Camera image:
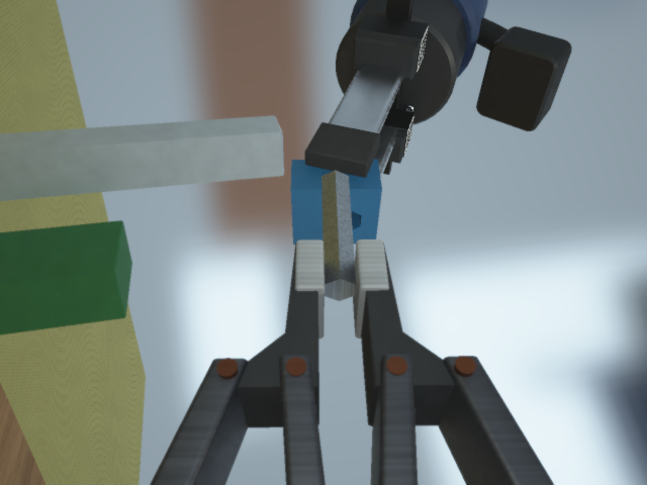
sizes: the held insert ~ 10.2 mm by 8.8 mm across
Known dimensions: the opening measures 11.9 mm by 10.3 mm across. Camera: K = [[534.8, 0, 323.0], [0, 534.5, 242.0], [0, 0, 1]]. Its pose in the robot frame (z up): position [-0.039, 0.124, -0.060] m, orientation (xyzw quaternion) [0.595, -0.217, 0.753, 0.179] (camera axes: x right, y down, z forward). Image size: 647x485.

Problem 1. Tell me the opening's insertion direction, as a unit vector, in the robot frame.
[0.95, 0.24, 0.19]
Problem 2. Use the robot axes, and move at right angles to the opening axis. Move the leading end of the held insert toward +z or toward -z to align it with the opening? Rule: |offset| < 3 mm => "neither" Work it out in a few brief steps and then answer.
Move to the right ≈ 3.3 mm, along [-0.22, 0.09, 0.97]
Move away from the viewer ≈ 24.9 mm, along [0.22, -0.97, 0.14]
z: 3.3 × 0.97 + 24.9 × 0.14 = 6.7 mm
Final answer: +z
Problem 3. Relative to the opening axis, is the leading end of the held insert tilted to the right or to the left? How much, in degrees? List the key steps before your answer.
Leading end at (334, 181)
30 mm back along its center line: (337, 249)
If it were straight, that would be at (338, 248)
The difference has a component of 1.1 px to the left
At about 3.4 px/mm, that's 1.1 / 3.4 = 0.3 mm
Its rear end leans asin(0.3 / 30) = 1° that way, so its leading end points to the right
Final answer: 1° right
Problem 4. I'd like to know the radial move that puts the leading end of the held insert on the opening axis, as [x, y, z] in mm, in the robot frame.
[4.7, -23.8, 6.7]
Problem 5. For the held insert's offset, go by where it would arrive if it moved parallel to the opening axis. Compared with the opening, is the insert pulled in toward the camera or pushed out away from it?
Pulled in
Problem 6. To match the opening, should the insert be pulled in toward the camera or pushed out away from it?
Pushed out
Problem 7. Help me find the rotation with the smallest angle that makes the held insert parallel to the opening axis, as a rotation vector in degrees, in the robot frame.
[0, 0, -1]
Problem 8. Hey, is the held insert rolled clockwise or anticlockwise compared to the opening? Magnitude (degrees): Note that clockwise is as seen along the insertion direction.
0°
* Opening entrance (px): (347, 221)
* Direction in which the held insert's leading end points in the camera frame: [-0.02, -0.74, 0.67]
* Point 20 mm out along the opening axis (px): (350, 261)
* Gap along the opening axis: 6.3 mm
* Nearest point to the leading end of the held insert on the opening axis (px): (348, 233)
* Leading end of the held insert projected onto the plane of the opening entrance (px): (334, 169)
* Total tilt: 1°
